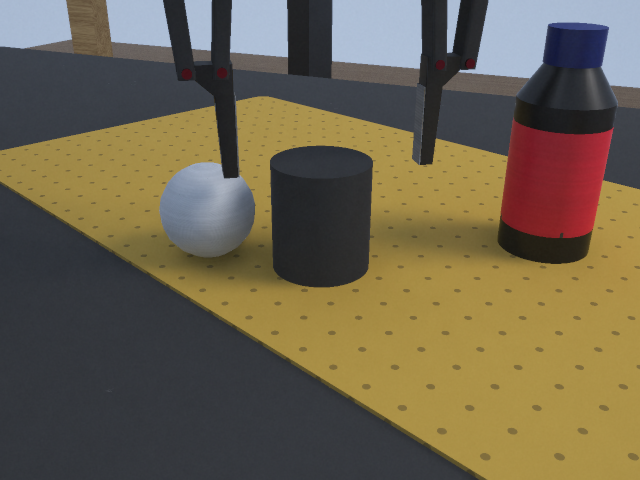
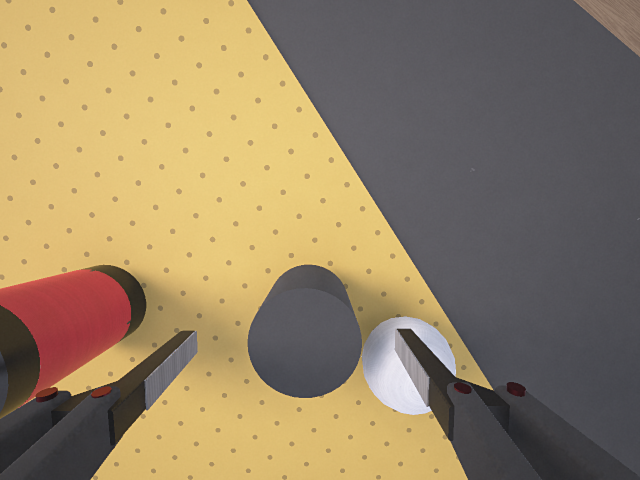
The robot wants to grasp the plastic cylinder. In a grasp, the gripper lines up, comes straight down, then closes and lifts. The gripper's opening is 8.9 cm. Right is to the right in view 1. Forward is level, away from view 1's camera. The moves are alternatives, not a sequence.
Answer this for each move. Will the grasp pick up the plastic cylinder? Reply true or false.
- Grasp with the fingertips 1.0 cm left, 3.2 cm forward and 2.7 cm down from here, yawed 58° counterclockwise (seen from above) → false
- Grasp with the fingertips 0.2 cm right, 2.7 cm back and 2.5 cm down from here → false
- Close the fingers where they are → true
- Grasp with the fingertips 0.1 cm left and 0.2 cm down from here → true
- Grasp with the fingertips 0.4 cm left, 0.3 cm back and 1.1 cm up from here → false
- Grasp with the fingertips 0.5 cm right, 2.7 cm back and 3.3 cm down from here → false
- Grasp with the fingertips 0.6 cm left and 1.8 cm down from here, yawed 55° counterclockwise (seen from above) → true
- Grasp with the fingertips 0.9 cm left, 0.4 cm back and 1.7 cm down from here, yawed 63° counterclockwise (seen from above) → true
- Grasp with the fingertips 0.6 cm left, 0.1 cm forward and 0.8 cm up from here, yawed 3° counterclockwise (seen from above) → false
